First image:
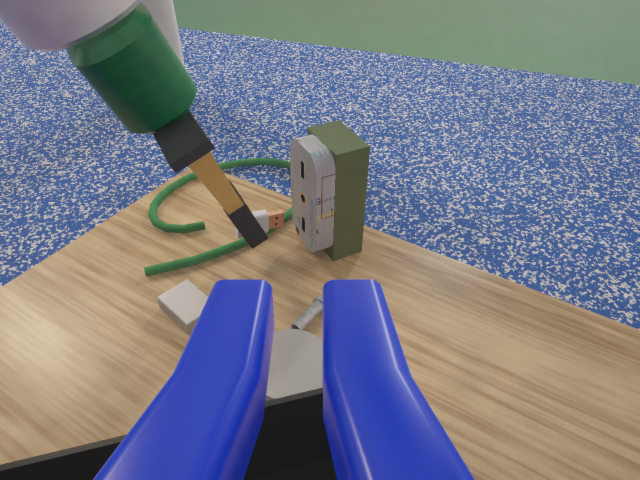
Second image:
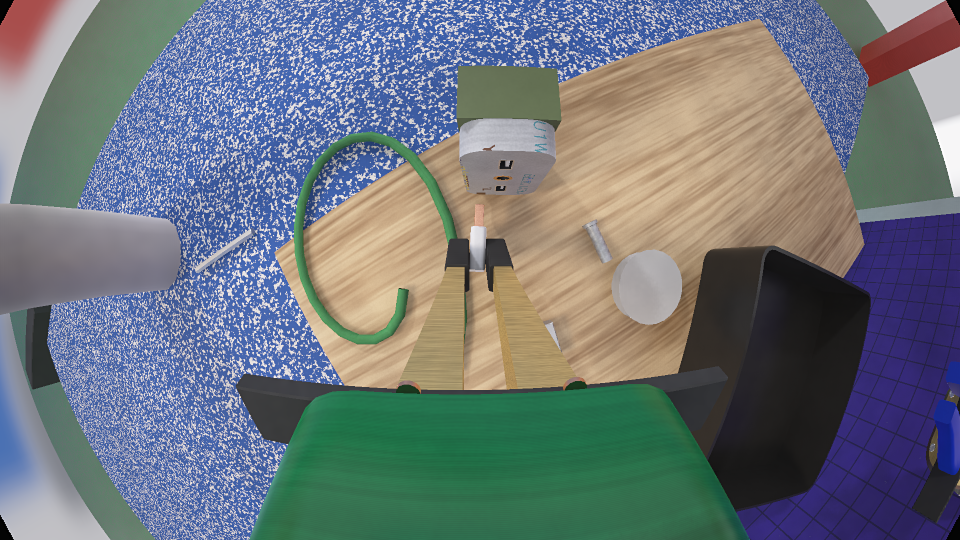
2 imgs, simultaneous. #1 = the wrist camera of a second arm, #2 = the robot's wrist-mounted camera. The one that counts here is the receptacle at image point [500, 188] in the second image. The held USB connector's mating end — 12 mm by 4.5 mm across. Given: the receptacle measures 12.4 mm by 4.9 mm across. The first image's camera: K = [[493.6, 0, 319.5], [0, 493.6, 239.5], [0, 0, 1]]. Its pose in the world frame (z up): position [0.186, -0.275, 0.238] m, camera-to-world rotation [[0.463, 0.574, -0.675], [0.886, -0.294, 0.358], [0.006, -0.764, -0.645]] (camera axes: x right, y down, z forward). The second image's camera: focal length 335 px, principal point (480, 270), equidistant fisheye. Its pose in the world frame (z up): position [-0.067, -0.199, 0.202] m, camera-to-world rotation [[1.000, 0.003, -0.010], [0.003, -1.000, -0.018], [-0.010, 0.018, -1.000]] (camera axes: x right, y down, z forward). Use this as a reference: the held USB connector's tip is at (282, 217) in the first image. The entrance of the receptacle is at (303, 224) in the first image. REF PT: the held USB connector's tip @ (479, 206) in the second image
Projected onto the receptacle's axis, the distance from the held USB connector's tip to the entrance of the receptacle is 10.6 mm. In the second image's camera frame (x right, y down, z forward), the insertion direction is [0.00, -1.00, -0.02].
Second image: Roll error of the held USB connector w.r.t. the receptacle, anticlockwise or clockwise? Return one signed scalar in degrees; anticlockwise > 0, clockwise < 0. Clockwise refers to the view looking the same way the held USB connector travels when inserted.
-3

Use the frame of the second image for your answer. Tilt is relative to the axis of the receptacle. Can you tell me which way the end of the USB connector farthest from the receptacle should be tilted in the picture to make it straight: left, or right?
Right

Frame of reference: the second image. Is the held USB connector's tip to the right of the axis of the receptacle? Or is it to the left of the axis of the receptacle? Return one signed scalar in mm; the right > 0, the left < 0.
-11.3

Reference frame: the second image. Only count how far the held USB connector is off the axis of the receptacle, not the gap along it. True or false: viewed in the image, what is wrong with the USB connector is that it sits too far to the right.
False

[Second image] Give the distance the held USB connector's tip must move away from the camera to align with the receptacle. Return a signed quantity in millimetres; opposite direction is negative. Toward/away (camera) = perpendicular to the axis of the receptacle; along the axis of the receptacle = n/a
2.2

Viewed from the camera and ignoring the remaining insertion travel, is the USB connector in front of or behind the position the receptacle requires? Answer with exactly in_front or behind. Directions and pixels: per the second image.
in_front

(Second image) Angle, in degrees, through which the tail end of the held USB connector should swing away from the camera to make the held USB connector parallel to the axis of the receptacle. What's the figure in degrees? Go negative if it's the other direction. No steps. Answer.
5

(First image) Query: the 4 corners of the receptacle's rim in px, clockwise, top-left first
(301, 215), (305, 219), (305, 233), (302, 229)

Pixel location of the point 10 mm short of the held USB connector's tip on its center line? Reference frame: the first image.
(269, 220)

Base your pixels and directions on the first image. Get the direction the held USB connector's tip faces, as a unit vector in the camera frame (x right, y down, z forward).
[0.90, -0.21, 0.38]

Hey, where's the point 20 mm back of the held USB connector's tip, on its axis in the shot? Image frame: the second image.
(477, 244)

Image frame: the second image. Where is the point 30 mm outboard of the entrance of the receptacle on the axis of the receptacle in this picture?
(500, 243)

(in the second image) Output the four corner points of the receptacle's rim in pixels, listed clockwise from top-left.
(496, 185), (505, 185), (504, 191), (495, 190)

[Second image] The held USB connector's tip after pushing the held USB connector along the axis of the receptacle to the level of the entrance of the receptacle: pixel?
(479, 187)

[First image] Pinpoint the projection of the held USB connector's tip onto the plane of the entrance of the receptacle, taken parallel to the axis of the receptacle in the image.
(296, 213)

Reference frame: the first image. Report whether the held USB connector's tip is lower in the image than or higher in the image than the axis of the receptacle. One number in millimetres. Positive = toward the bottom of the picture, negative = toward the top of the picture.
-8.9

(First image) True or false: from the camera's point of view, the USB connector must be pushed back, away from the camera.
False

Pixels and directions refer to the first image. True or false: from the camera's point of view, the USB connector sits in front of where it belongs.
False
